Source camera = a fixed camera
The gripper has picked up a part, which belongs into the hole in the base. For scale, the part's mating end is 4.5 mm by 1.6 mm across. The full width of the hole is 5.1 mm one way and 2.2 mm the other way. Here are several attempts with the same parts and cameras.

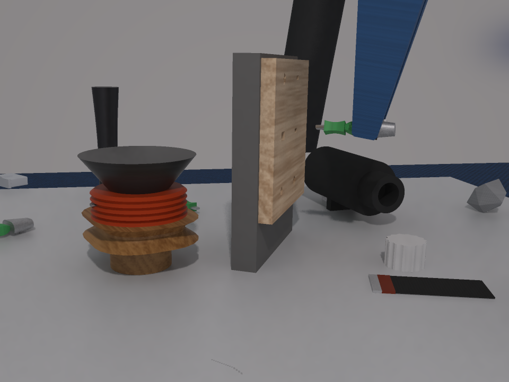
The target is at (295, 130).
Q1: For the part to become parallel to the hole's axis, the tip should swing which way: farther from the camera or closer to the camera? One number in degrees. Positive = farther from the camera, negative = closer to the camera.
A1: -1
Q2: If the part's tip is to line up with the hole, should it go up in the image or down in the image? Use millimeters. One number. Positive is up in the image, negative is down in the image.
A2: -2.1
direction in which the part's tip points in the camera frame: [-0.95, -0.06, 0.30]
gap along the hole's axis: 11.3 mm

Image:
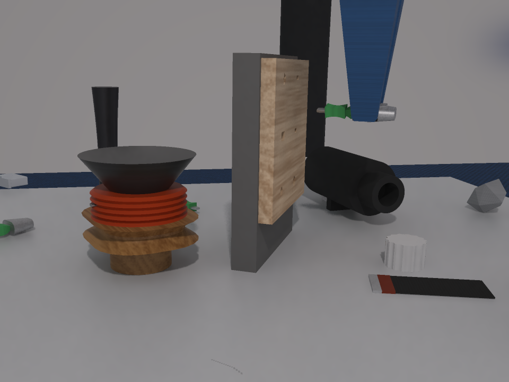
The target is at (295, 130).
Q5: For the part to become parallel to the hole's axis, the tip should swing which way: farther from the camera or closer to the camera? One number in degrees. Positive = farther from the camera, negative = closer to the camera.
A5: -3
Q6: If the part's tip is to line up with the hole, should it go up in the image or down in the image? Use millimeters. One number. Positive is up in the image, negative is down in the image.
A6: -11.2
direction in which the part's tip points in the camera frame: [-0.94, -0.10, 0.33]
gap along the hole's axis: 10.8 mm

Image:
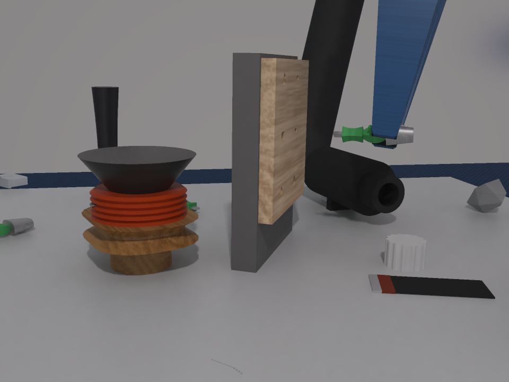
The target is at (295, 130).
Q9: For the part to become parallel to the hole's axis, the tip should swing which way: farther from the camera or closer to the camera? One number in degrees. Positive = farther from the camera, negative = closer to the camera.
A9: -1
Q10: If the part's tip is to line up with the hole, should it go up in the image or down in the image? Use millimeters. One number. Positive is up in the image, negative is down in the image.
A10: +1.1
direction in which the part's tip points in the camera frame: [-0.96, -0.04, 0.29]
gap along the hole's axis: 20.4 mm

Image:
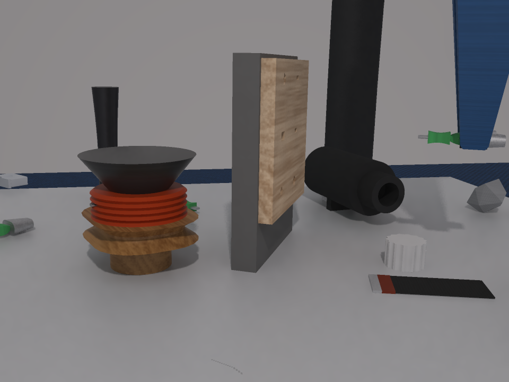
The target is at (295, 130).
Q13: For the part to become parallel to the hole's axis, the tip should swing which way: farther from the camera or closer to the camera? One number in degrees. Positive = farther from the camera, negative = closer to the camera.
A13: 0
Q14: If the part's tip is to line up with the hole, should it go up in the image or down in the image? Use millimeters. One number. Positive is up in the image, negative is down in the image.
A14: 0.0
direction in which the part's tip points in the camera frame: [-0.96, -0.08, 0.28]
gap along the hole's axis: 63.0 mm
